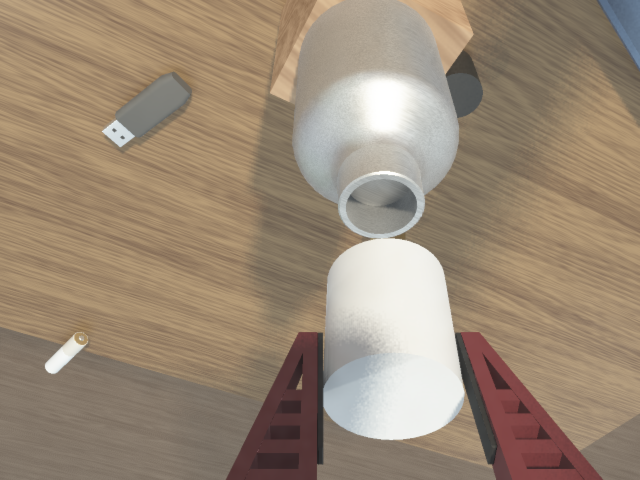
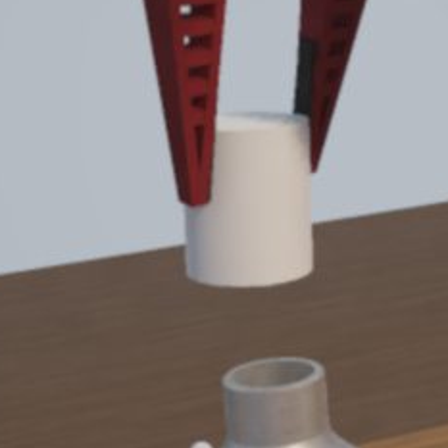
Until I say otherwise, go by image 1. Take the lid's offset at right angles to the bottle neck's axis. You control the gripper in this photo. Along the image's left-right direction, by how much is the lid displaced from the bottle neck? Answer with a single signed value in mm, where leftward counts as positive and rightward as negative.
+0.7 mm
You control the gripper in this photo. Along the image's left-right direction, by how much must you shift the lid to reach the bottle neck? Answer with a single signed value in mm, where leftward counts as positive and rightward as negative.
-0.7 mm
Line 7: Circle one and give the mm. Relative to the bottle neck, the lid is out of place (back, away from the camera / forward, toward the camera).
Back, away from the camera, 4.1 mm
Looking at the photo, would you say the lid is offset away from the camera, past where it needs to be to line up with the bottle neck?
Yes
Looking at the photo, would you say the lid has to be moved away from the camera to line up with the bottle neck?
No
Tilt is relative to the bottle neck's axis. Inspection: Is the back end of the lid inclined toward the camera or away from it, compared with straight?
The back end is inclined 4° toward the camera.
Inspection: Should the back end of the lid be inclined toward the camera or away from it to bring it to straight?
The back end should be inclined 4° away from the camera.
